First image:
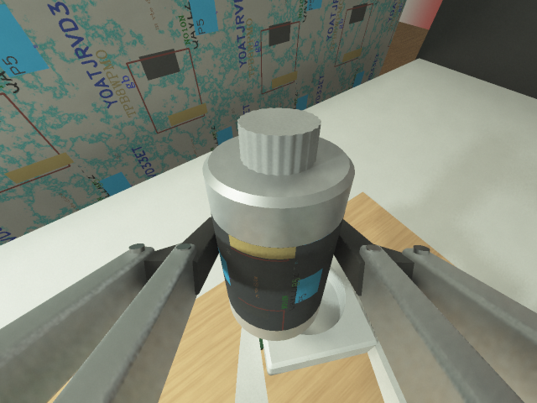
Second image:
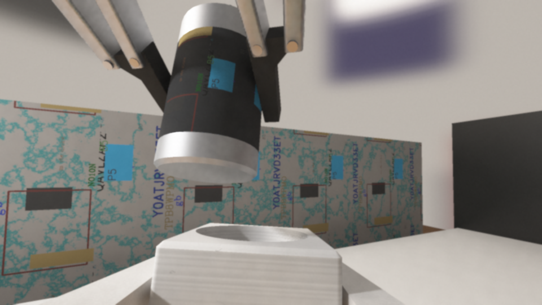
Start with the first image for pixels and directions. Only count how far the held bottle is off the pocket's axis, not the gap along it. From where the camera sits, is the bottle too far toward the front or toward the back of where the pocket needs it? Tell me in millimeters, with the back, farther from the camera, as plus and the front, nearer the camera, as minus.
-21.0 mm

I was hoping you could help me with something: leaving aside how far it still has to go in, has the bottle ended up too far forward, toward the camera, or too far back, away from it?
forward

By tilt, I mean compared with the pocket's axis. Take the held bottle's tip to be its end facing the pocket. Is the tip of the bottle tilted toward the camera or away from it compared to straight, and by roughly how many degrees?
Toward the camera, 6°

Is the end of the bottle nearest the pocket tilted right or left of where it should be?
right

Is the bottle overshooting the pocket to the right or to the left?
left

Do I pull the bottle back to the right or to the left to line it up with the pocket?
right

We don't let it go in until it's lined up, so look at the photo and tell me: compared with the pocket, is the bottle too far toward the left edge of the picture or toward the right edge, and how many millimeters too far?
Toward the left edge, 16.7 mm
